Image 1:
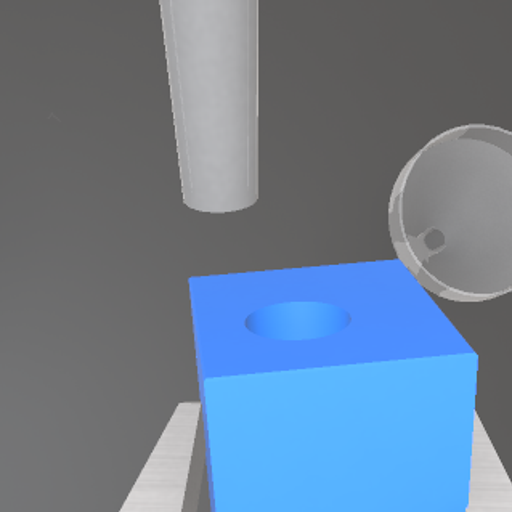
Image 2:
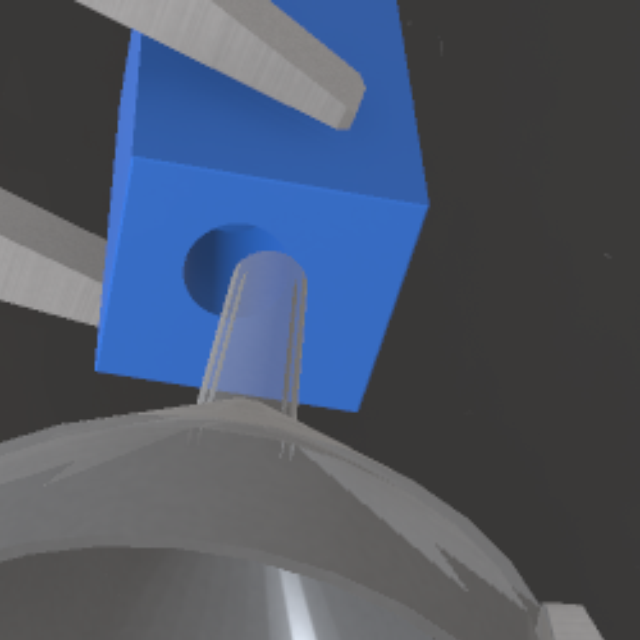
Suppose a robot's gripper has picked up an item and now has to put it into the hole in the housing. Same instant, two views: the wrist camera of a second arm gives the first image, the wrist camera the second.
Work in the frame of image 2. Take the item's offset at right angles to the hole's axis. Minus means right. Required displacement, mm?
3.0 mm
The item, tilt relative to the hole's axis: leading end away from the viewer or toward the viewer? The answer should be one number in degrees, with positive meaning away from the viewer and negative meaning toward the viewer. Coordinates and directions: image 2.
1
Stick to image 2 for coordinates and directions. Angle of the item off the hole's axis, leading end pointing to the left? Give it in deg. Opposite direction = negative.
-7
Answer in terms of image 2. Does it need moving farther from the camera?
Yes.
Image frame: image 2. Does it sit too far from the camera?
No.
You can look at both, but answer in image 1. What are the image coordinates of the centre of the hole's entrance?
[297, 319]
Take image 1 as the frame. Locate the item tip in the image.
[220, 198]
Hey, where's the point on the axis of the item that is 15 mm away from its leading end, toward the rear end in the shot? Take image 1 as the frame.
[210, 17]
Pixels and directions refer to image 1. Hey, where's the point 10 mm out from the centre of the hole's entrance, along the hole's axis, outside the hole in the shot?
[293, 215]
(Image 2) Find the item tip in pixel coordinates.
[269, 285]
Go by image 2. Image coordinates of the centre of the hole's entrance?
[236, 272]
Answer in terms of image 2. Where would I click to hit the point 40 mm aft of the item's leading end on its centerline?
[213, 596]
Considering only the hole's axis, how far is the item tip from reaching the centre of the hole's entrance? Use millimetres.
11.6 mm
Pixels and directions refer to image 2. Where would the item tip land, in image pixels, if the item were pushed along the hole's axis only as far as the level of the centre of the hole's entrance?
[267, 214]
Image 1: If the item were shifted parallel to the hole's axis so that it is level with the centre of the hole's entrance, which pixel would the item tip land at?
[229, 320]
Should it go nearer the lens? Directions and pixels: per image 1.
Yes
